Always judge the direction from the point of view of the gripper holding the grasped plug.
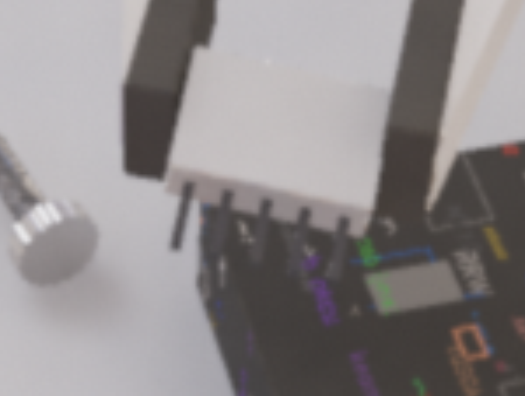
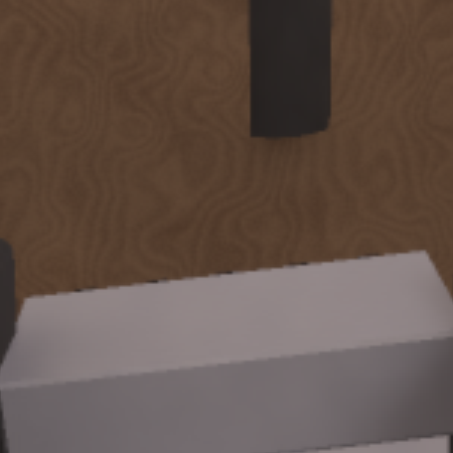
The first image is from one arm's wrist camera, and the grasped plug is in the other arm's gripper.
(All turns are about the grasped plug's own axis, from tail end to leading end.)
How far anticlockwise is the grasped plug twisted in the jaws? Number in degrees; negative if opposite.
7
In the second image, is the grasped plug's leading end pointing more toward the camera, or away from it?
Away
